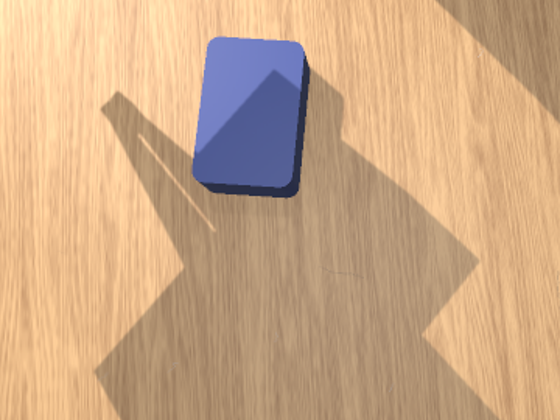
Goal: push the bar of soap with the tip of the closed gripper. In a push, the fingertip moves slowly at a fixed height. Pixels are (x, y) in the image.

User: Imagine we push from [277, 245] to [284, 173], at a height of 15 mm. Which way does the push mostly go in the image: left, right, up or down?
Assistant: up

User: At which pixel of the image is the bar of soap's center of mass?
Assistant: [254, 118]

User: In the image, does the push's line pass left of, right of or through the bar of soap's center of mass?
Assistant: Right of it

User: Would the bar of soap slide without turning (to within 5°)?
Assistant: No
